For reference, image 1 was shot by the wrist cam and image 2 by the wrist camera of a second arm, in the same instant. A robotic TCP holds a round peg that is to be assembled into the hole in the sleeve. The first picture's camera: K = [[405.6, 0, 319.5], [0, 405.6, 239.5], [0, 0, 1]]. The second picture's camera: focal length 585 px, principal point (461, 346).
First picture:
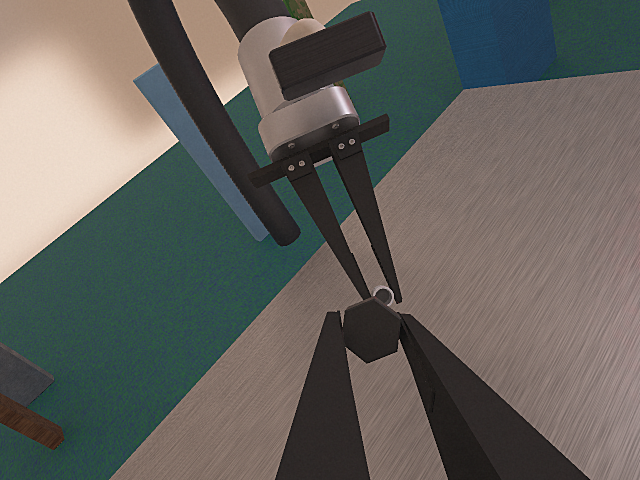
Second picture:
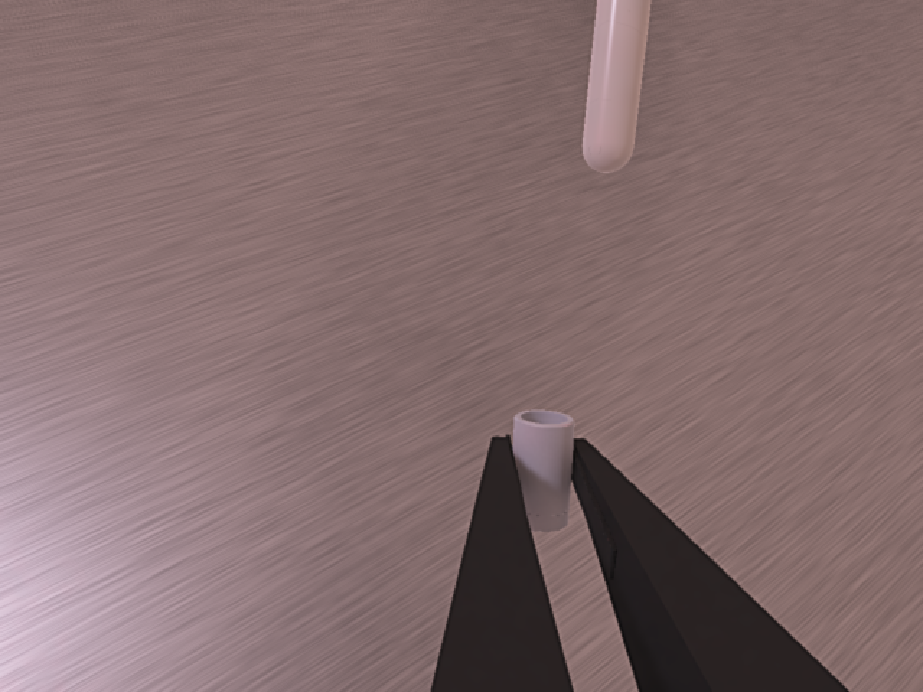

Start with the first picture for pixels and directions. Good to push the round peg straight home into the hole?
Not yet. Tilt the round peg's back end 3° to the right, pivoting on its tip. Shift the round peg 9.8 mm to the right and 2.8 mm toward the top of the picture. Then slide it straight in.

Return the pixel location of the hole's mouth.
(383, 297)

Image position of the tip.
(372, 309)

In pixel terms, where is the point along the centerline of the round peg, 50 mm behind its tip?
(371, 319)

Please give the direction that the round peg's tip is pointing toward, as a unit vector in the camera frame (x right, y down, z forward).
[0.13, 0.08, 0.99]

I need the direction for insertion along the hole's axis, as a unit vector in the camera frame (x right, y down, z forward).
[0.08, 0.08, 0.99]

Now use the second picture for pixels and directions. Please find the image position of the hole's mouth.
(544, 417)

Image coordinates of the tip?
(604, 172)

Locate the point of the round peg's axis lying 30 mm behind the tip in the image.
(621, 22)

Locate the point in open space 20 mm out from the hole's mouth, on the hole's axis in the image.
(548, 331)

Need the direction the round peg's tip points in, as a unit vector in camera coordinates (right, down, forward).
[-0.07, 0.98, 0.17]

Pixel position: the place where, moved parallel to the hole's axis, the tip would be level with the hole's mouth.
(589, 419)

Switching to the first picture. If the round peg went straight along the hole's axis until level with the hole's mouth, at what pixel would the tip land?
(368, 301)
